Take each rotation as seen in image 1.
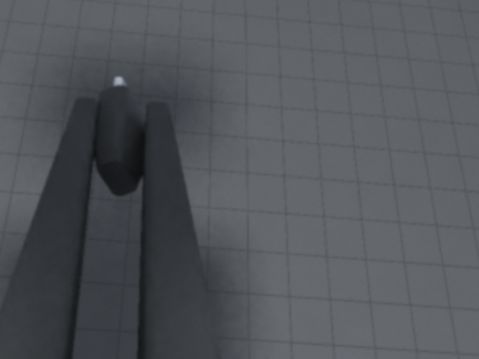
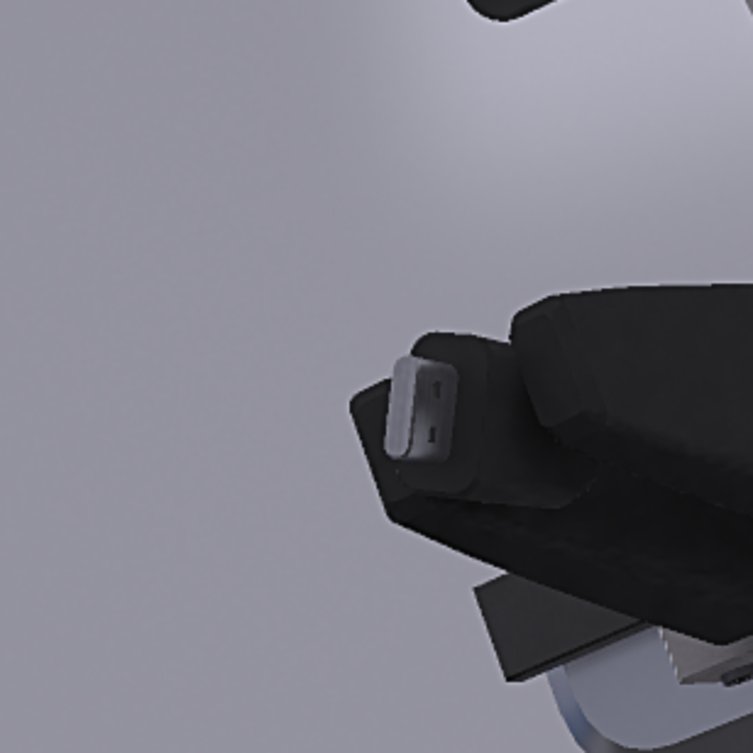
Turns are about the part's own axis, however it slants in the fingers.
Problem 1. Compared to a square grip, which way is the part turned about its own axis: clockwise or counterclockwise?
counterclockwise
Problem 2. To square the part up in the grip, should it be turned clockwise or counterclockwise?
clockwise
